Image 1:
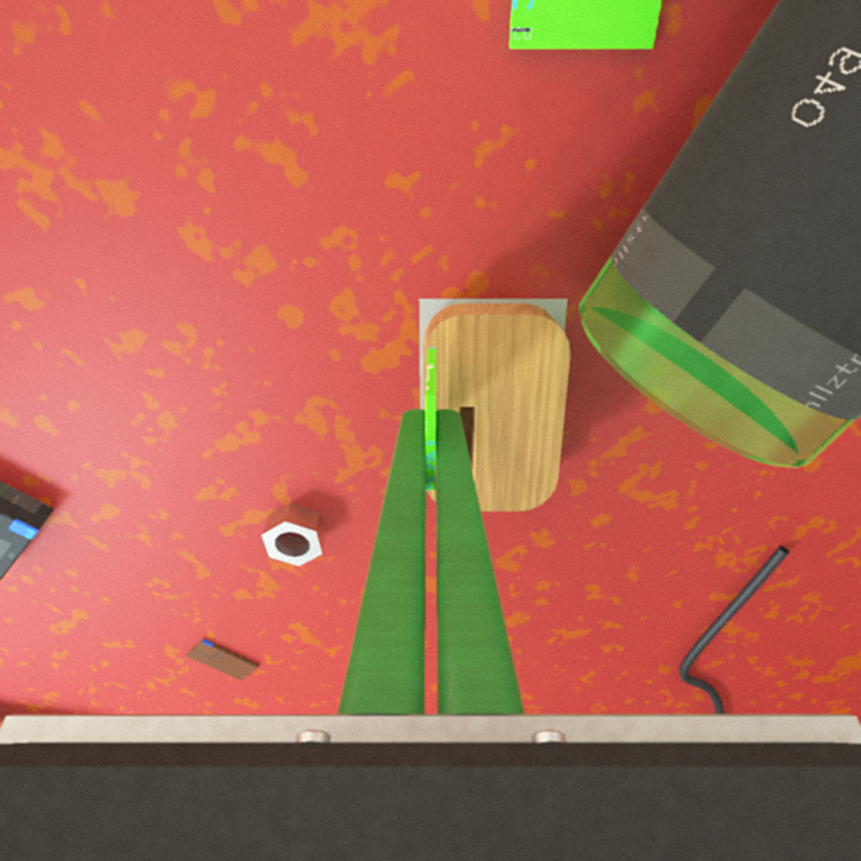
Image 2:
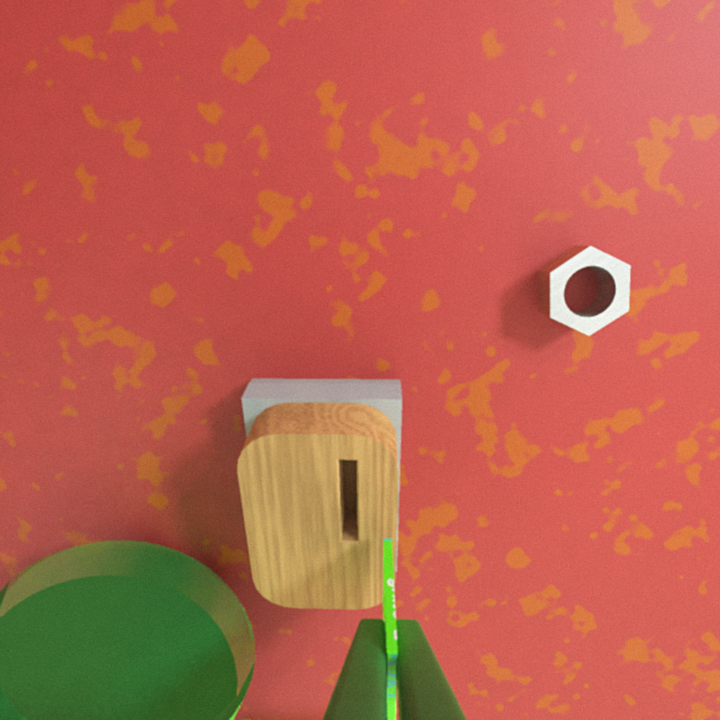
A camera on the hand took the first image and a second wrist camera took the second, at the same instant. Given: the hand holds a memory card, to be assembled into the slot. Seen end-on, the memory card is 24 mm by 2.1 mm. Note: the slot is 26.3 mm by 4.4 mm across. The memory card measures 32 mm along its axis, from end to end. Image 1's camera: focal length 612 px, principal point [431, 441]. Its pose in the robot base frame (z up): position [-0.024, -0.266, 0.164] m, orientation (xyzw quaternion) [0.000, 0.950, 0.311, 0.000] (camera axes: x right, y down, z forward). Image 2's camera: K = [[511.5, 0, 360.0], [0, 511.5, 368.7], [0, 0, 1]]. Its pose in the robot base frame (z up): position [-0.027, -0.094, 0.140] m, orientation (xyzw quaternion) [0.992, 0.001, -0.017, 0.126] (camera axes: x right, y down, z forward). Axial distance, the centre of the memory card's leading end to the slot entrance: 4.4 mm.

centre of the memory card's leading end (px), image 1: [432, 389]
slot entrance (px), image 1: [466, 449]
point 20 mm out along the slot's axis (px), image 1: [470, 482]
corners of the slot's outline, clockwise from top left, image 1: [459, 406], [475, 406], [472, 489], [457, 489]
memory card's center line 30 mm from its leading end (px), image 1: [430, 440]
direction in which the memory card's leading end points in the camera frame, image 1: [0.01, -0.46, 0.89]
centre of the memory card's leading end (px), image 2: [387, 573]
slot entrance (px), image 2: [348, 503]
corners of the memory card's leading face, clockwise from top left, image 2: [383, 537], [391, 537], [390, 607], [382, 607]
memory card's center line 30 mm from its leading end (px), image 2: [390, 684]
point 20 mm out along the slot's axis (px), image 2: [343, 565]
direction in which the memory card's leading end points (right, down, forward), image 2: [0.02, -0.40, 0.92]
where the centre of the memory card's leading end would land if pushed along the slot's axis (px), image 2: [386, 560]
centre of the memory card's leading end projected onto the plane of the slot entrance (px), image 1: [432, 384]
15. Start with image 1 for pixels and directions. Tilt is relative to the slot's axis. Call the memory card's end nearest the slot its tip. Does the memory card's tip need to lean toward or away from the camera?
It needs to lean away from the camera.
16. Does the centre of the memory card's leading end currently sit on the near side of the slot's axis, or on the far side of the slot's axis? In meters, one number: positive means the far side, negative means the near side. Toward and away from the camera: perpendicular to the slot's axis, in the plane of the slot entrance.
-0.0205
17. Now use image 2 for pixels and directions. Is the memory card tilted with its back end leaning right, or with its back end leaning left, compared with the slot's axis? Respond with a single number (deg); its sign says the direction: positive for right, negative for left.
1
